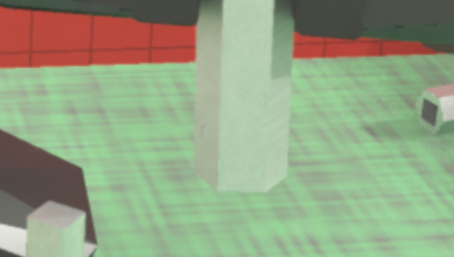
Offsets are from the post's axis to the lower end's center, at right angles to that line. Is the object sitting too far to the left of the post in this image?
No
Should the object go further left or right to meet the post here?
left
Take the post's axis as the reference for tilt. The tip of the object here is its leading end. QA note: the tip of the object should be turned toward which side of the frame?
Left
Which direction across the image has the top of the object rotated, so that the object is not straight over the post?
Left
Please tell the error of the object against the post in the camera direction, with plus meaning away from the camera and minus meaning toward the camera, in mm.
+15.6 mm
